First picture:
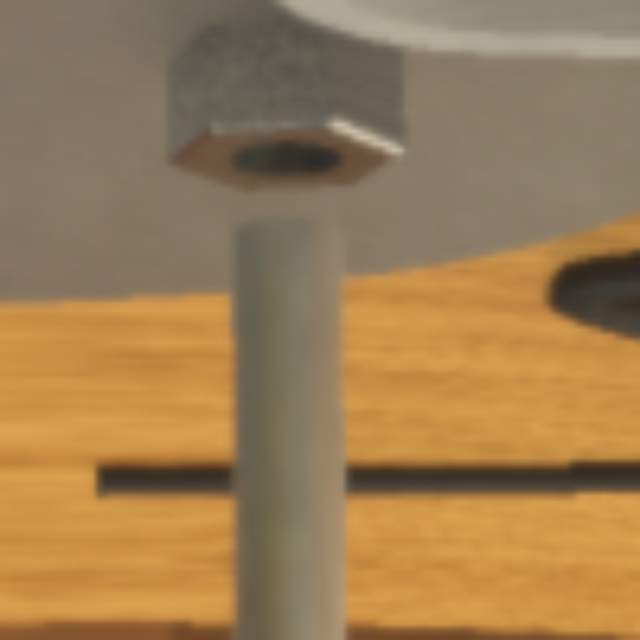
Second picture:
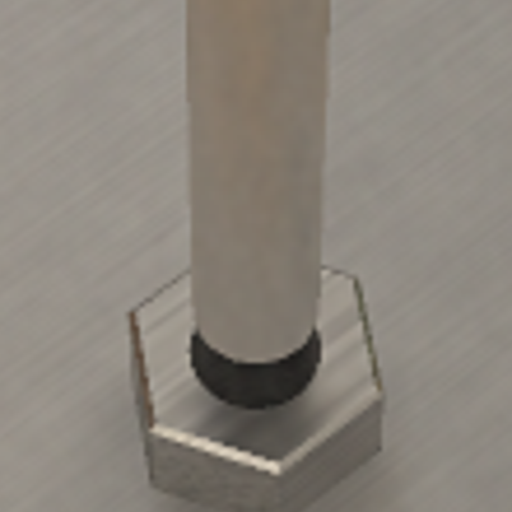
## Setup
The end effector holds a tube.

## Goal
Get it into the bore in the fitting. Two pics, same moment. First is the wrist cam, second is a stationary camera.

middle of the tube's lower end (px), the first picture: (286, 233)
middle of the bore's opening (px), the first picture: (285, 160)
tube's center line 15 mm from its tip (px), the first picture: (289, 465)
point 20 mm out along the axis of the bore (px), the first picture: (289, 466)
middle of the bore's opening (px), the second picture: (255, 350)
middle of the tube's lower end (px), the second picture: (255, 306)
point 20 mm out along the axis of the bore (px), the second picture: (256, 160)
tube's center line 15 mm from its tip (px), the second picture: (256, 161)
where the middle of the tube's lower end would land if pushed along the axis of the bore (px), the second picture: (255, 350)
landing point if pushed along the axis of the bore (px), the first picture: (285, 160)
